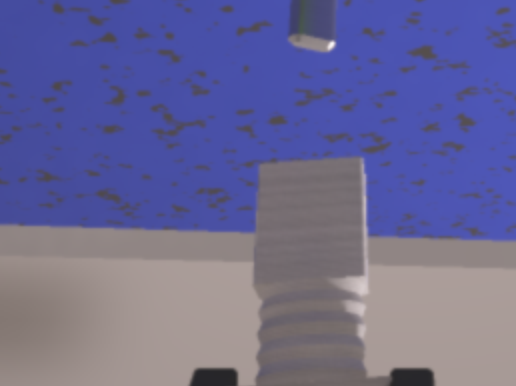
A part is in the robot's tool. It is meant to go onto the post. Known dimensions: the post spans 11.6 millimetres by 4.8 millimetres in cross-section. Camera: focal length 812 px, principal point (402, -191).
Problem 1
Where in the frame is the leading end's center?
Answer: (313, 171)

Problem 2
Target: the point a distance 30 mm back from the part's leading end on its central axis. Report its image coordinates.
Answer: (311, 344)

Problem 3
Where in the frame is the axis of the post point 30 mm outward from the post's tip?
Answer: (305, 183)

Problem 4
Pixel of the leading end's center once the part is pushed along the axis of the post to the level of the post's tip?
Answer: (319, 39)

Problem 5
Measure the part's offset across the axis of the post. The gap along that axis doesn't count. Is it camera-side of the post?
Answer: Yes.

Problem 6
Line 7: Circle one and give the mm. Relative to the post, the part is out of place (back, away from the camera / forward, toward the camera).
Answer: Forward, toward the camera, 3.9 mm

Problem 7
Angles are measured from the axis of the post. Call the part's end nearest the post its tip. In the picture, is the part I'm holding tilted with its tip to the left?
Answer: Yes

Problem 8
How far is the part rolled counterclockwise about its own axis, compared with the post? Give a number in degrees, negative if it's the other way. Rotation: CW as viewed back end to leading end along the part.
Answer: +30

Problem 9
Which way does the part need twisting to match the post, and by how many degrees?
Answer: Clockwise, 30°

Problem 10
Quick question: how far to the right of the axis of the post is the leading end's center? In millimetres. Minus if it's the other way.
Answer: +1.6

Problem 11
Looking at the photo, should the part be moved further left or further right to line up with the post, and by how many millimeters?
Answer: Further left, 1.6 mm

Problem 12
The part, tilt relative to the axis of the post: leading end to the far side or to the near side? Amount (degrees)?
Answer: Far side, 1°
